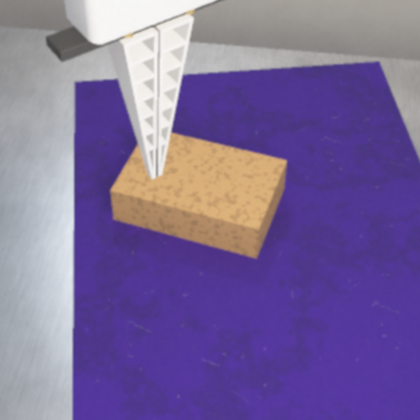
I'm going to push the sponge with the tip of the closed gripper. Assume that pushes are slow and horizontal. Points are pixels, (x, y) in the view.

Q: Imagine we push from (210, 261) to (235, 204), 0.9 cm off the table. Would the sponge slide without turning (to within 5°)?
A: No
